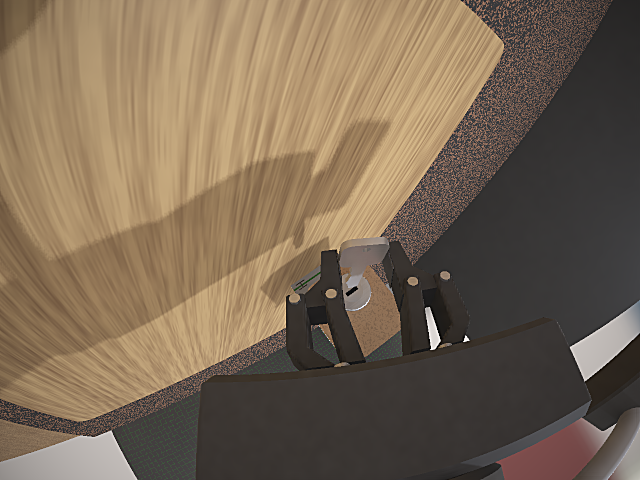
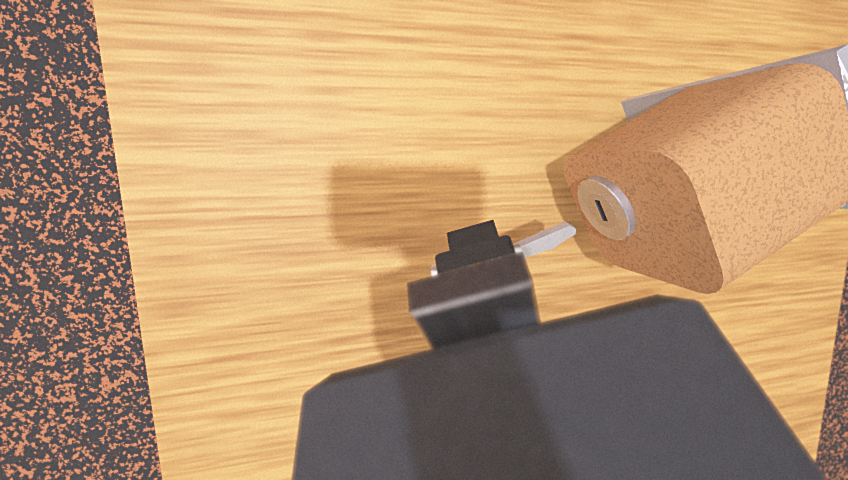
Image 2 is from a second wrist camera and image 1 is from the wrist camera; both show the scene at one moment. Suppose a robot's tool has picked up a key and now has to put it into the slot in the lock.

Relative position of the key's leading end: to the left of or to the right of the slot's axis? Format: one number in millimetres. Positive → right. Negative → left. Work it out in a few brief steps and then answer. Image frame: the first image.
Tip at [349, 285], slot at [351, 291]
Gap along the axis ≈ 12.0 mm
Pushed straight in, it lands at [349, 290]
Its miss has a component of 2.8 px left
Scale that way ≈ 1.55 px/mm
Offset = 2.8 / 1.55 = 1.8 mm
So: -1.8
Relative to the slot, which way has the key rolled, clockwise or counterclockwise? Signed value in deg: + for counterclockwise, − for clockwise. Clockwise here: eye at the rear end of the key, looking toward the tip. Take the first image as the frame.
-28
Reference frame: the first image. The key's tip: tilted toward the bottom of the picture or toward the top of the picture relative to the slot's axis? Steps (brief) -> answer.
Tip at [349, 285]
50 mm back along its center line: [365, 246]
If it were straight, that would be at [353, 257]
The difference has a component of 10.3 px toward the top of the picture
At about 2.07 px/mm, that's 10.3 / 2.07 = 5.0 mm
Its rear end leans asin(5.0 / 50) = 6° that way, so its tip points toward the bottom of the picture
So: down
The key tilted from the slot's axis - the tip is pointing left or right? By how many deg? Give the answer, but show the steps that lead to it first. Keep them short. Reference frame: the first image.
Tip at [349, 285]
50 mm back along its center line: [365, 246]
If it were straight, that would be at [353, 257]
The difference has a component of 12.3 px right
At about 2.21 px/mm, that's 12.3 / 2.21 = 5.6 mm
Its rear end leans asin(5.6 / 50) = 6° that way, so its tip points left
So: 6° left
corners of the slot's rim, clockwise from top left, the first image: [345, 293], [355, 285], [358, 288], [347, 296]
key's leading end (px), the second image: [573, 229]
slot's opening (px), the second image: [601, 210]
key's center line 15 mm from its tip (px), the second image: [537, 245]
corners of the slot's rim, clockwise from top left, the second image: [594, 199], [599, 200], [608, 221], [602, 220]
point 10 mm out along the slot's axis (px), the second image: [579, 224]
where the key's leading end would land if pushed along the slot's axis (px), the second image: [599, 213]
